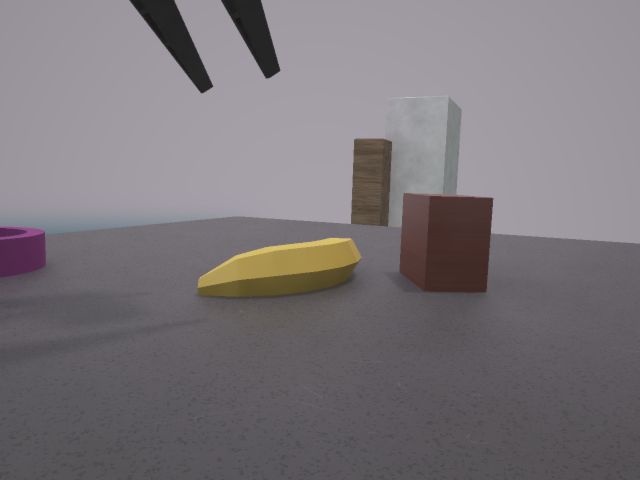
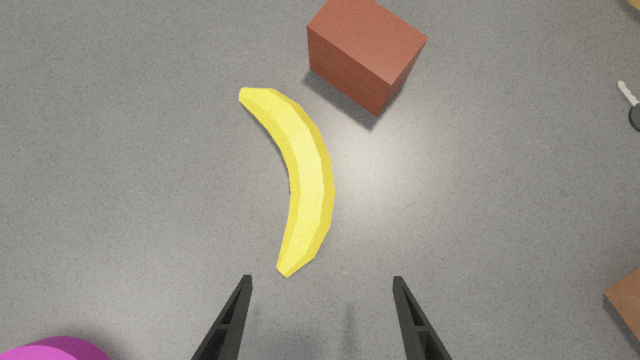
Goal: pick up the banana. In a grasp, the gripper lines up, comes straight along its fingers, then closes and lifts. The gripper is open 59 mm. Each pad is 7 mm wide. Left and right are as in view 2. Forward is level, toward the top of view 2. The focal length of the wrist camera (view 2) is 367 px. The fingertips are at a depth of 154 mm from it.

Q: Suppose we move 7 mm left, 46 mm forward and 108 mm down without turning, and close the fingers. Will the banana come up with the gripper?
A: Yes.
